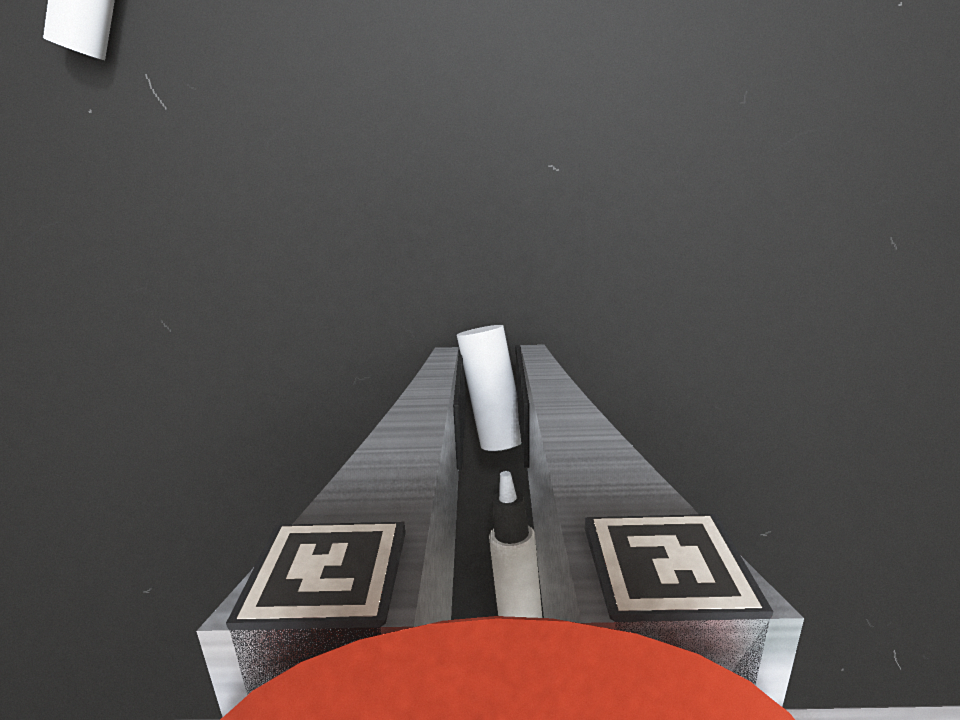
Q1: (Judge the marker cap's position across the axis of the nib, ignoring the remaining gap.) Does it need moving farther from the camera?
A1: No.

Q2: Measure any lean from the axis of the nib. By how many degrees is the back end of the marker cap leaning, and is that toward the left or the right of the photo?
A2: 6°, toward the left.

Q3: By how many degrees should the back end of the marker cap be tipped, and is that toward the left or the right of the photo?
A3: 6°, toward the right.

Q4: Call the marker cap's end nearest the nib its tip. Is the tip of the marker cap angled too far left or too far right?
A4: Too far right

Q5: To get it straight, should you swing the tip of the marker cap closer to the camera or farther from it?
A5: farther

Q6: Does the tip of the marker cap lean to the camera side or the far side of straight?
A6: It leans to the camera side, by 8°.

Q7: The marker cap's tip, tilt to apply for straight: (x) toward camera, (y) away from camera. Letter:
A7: y
